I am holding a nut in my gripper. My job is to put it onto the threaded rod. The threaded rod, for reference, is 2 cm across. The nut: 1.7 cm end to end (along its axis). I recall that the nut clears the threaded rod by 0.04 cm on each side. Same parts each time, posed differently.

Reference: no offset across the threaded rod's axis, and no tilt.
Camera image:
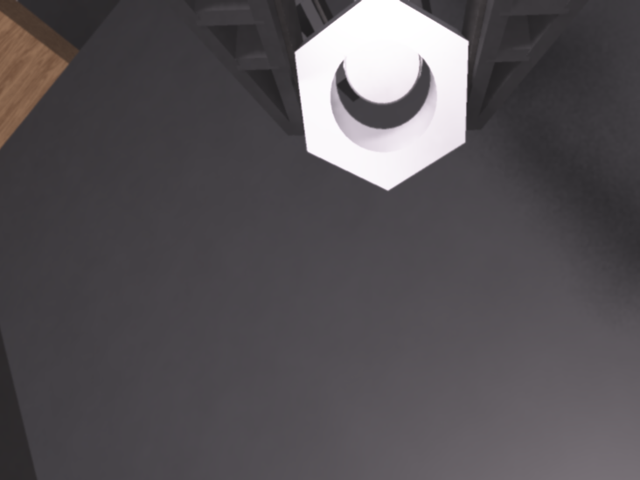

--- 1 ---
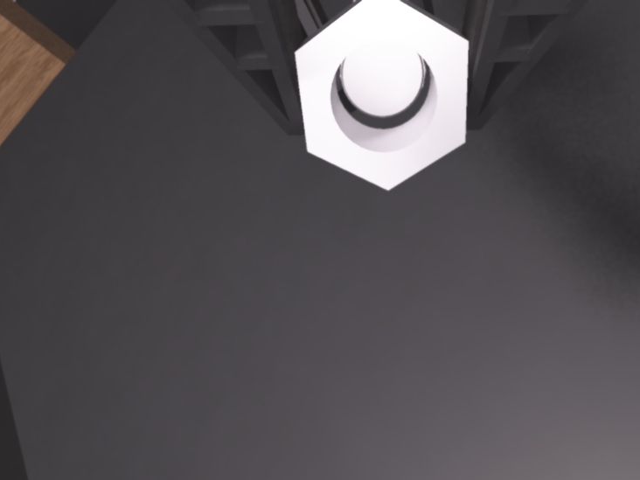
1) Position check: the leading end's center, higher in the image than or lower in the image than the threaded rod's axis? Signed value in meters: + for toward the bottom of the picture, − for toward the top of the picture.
0.0000
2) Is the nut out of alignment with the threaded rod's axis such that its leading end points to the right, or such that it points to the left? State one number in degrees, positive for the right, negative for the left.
0
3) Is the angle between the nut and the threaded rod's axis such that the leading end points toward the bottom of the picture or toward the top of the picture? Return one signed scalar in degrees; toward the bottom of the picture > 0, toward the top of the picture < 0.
0
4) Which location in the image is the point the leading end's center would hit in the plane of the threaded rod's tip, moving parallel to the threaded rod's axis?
[382, 75]
